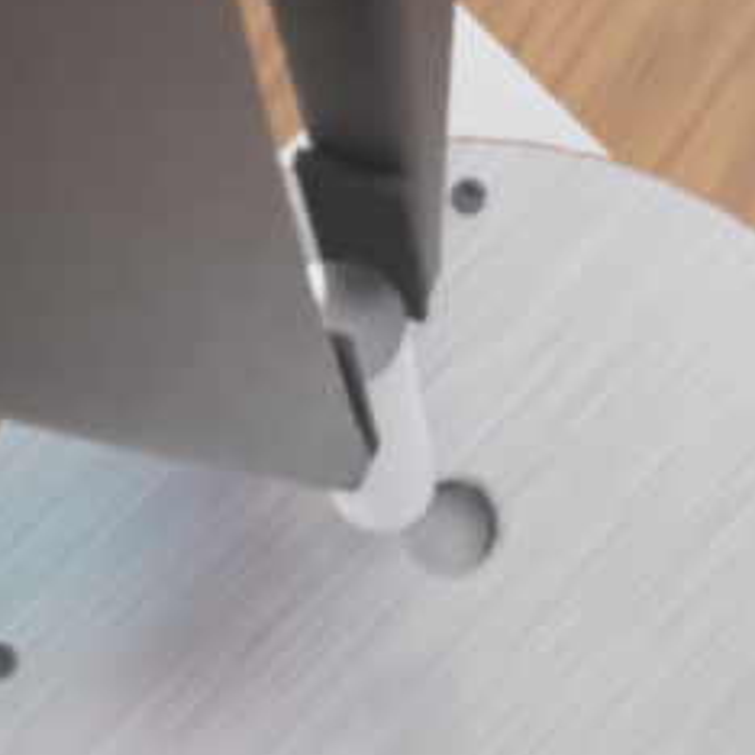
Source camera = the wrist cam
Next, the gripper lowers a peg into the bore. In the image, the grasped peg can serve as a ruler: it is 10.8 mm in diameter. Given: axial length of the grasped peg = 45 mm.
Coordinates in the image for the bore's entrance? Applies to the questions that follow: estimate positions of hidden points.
(452, 524)
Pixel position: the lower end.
(382, 480)
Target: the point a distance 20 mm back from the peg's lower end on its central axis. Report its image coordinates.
(364, 421)
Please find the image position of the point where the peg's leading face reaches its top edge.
(383, 429)
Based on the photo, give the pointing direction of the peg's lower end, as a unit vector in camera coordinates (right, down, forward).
[0.04, 0.21, 0.98]
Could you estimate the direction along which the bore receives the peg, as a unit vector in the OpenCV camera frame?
[-0.08, 0.05, 1.00]
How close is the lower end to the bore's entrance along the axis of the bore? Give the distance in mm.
Unclear when looking along the axis: about 23 to 45 mm. A look from the side would settle it.
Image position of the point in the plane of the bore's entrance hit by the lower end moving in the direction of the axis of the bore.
(373, 507)
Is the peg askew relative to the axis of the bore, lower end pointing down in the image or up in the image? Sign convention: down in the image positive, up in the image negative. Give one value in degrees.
9
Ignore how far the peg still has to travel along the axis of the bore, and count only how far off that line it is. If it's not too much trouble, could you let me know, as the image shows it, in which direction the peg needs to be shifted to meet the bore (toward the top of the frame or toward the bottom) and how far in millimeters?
Toward the bottom of the frame, 2 mm
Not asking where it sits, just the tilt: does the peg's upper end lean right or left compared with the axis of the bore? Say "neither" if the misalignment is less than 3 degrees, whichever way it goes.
Left
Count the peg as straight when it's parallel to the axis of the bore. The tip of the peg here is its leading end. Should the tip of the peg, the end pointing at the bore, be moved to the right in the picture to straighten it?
No
